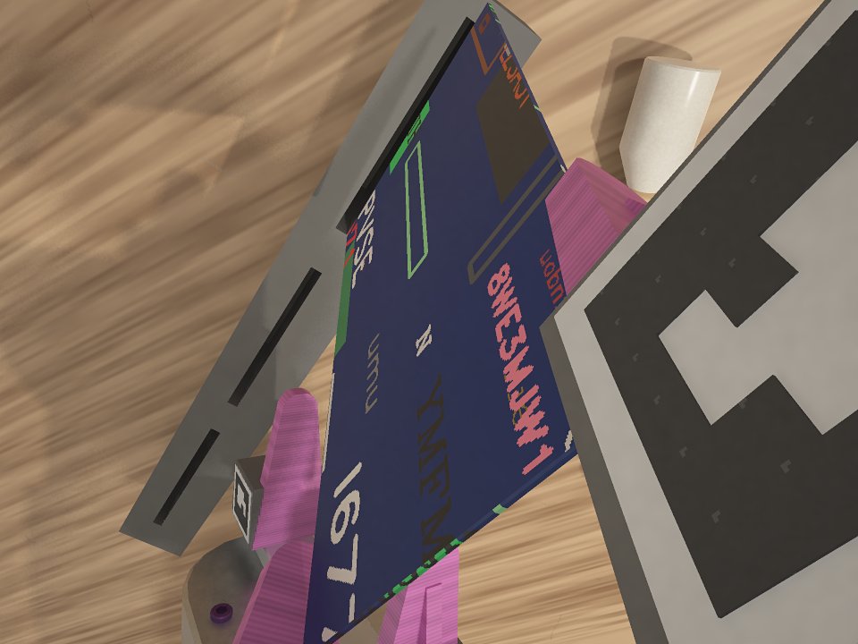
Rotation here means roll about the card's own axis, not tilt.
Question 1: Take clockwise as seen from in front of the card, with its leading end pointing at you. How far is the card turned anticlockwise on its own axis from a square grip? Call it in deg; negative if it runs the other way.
-0.5
